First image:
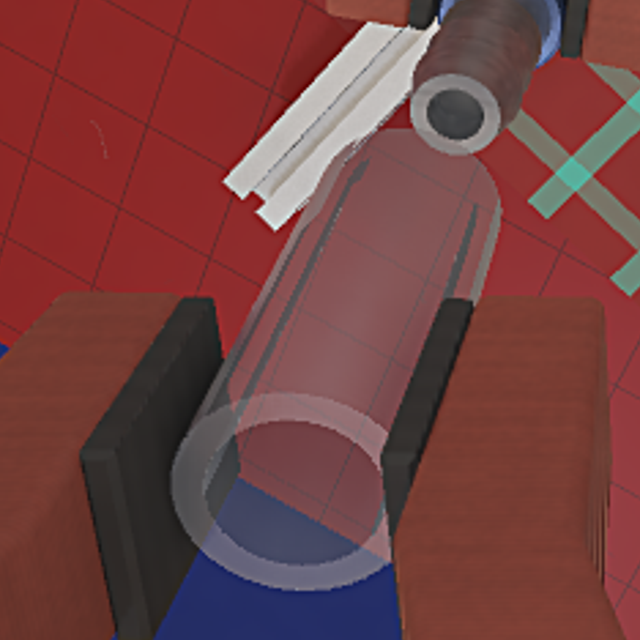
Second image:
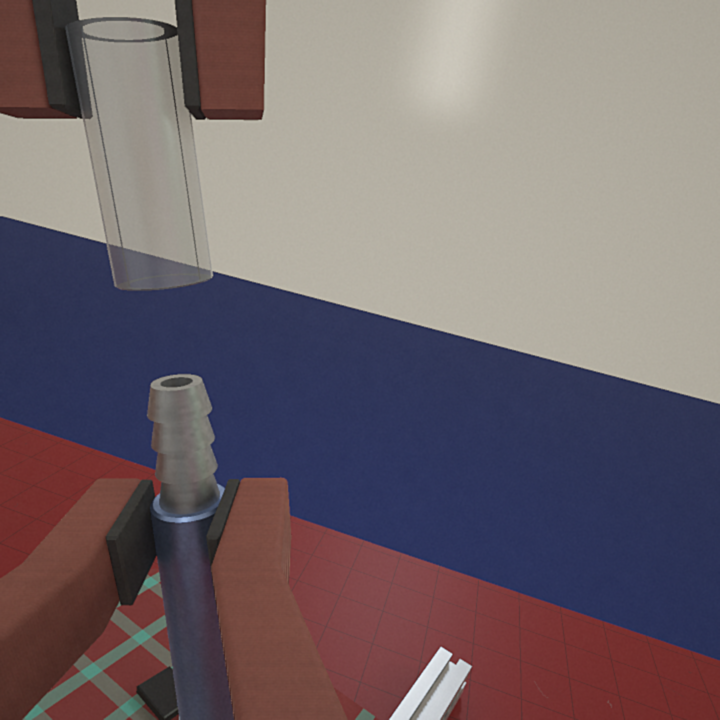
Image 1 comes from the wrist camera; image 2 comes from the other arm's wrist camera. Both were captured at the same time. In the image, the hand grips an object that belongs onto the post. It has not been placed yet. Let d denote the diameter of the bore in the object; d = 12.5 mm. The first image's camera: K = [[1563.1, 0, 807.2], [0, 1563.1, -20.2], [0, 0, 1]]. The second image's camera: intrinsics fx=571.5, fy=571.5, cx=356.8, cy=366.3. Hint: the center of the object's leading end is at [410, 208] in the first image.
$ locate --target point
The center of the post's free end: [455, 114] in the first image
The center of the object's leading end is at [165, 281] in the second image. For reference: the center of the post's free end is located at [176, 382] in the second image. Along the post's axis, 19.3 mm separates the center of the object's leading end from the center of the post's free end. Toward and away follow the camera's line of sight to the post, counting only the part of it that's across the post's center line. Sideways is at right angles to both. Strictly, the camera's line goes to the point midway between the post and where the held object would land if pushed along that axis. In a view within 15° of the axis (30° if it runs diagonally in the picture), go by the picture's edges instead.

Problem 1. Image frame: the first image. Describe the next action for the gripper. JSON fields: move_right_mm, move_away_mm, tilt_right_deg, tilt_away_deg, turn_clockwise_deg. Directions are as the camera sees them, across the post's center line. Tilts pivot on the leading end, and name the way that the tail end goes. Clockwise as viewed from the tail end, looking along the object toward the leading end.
{"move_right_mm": 0.1, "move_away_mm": 0.1, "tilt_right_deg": -2, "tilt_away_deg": 2, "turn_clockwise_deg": 0}
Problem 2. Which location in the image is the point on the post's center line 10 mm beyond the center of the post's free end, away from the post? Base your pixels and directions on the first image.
[433, 160]
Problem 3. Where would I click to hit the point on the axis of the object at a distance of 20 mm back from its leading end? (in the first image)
[360, 331]
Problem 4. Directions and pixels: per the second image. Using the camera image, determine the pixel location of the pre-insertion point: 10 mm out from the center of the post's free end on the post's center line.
[170, 331]
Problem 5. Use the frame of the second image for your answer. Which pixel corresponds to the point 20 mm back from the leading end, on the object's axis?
[146, 163]
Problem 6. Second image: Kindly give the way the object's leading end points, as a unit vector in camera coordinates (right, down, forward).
[0.05, 0.94, 0.32]
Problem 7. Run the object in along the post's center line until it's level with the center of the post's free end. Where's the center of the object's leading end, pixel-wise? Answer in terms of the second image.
[176, 382]
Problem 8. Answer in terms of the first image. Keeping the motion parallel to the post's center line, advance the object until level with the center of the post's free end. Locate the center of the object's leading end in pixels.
[455, 113]
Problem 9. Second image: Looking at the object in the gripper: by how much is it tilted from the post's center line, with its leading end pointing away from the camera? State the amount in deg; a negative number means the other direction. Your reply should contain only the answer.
0.3
